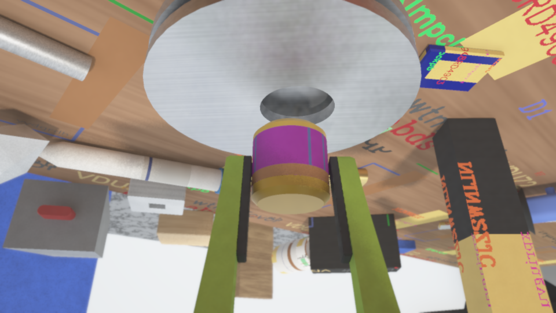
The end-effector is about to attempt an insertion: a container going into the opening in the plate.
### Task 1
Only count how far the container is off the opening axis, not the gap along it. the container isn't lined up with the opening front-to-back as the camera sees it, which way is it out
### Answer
forward, toward the camera
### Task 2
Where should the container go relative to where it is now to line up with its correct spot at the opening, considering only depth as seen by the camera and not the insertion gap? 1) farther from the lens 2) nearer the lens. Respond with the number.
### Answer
1
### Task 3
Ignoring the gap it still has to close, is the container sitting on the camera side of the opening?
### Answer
Yes
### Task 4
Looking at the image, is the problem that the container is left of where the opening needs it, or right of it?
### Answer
It's left of it.
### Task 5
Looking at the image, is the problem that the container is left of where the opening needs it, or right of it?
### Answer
It's left of it.
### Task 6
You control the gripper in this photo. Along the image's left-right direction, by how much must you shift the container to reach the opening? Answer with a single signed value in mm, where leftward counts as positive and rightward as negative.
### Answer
-2.8 mm
